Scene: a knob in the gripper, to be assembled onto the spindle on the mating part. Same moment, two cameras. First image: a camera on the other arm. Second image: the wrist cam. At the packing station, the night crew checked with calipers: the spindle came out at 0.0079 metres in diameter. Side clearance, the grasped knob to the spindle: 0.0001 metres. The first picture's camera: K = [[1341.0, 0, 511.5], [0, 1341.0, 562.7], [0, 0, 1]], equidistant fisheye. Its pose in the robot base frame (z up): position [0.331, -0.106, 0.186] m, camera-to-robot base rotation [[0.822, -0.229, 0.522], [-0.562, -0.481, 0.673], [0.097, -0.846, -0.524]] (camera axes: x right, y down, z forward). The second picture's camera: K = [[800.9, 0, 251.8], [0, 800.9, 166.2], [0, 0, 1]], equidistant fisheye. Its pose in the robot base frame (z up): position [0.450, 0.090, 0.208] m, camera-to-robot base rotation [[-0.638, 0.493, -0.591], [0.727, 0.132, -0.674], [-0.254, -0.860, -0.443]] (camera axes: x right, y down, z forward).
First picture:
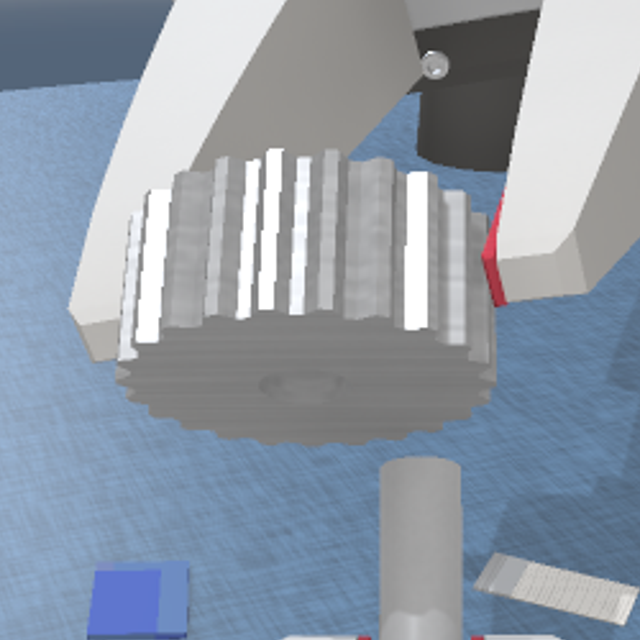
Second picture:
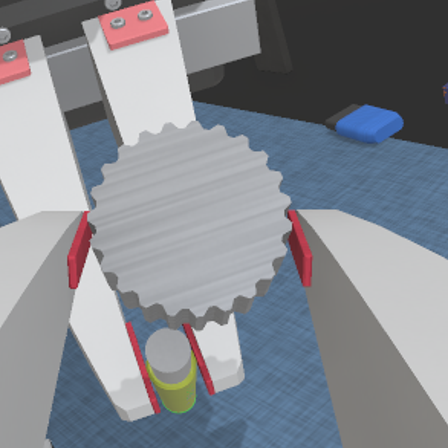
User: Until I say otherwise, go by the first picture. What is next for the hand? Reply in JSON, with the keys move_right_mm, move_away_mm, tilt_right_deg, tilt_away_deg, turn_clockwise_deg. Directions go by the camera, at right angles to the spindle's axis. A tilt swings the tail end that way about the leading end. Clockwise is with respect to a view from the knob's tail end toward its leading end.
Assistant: {"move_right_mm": 10.8, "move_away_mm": 16.8, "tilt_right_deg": 0, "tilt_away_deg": 0, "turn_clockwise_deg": 0}

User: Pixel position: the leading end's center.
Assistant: (305, 386)

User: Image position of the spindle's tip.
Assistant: (420, 468)

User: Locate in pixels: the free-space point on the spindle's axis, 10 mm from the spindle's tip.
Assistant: (421, 374)

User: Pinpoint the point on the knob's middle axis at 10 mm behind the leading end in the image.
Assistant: (309, 282)

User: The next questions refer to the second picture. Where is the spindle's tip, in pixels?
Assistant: (167, 350)

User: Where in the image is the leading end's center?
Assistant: (189, 238)

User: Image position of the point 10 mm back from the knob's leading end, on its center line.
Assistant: (189, 222)

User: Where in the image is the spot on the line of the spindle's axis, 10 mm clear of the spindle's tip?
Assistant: (166, 342)

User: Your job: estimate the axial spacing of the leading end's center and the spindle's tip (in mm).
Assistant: 2.0

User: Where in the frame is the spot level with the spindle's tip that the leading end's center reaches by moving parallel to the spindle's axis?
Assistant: (189, 241)

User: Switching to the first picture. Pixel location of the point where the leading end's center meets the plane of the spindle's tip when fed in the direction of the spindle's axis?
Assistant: (304, 408)
